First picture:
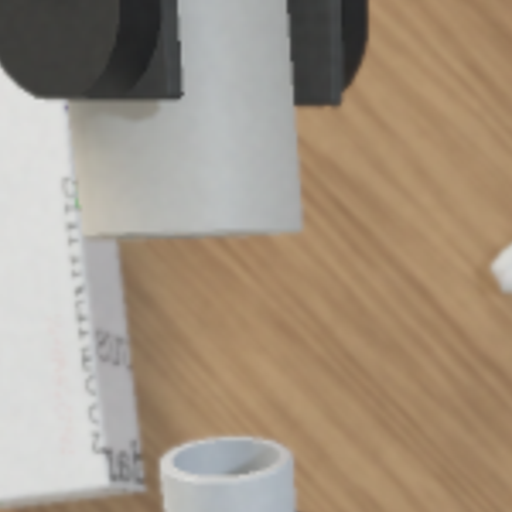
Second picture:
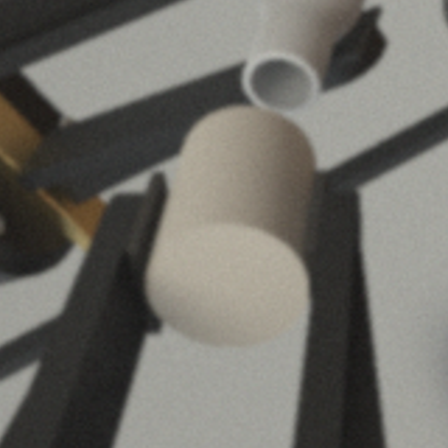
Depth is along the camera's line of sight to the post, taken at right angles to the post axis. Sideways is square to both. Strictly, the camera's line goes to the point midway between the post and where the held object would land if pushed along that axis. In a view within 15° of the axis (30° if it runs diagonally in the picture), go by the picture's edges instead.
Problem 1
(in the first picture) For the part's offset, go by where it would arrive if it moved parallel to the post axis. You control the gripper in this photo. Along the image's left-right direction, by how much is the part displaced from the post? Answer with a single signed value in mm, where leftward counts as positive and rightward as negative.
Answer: +1.1 mm
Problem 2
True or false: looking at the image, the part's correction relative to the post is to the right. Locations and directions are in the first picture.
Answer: True
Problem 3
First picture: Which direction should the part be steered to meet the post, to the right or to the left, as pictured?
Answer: It should be steered to the right.
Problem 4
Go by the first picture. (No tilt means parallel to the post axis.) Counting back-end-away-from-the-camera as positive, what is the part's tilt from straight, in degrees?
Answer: 11 degrees
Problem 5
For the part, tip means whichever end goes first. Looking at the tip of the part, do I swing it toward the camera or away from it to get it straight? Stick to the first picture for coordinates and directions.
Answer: Away
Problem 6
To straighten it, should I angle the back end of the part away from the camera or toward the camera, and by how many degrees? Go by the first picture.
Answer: Toward the camera, 11 degrees
